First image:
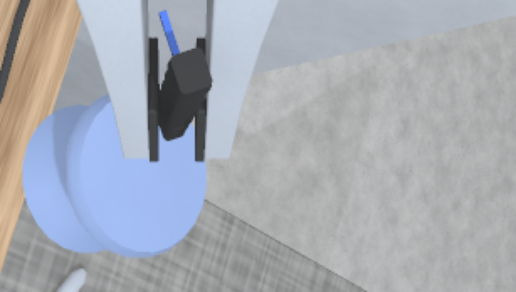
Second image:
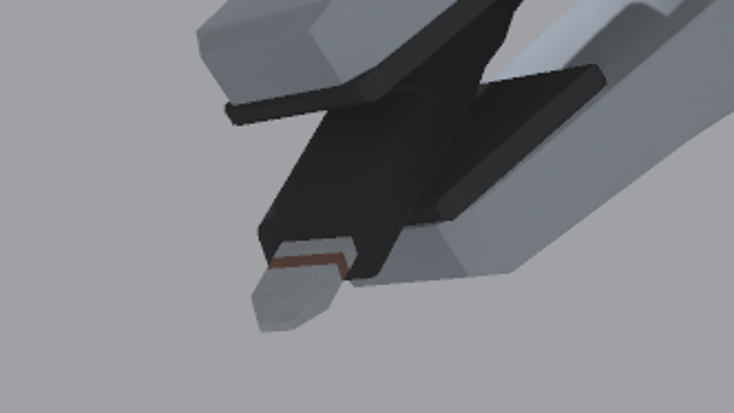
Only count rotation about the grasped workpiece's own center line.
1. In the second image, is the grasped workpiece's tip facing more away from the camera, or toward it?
toward
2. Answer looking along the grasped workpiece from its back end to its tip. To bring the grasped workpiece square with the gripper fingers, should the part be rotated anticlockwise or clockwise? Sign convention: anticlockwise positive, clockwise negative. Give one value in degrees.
-19
